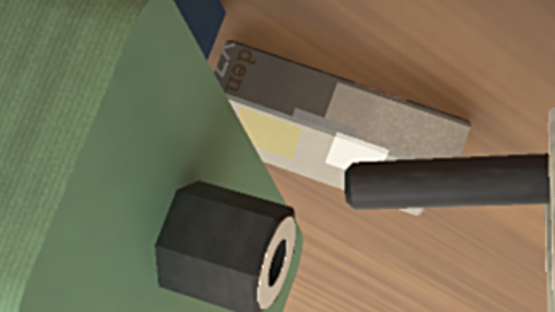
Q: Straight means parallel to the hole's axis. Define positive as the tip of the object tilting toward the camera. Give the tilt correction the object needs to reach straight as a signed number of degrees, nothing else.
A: -5
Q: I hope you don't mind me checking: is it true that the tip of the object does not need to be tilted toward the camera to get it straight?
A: Yes
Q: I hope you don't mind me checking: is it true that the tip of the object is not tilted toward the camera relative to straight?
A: No
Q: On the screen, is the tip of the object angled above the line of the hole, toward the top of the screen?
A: No
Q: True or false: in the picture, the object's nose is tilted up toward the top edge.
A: False
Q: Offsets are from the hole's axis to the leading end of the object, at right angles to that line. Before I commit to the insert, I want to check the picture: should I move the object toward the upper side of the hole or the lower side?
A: Move it toward the lower side in the picture.
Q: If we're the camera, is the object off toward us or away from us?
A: toward us
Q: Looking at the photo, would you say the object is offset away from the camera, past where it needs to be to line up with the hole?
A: No
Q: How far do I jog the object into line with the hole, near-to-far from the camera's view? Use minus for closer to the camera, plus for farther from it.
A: +8.3 mm
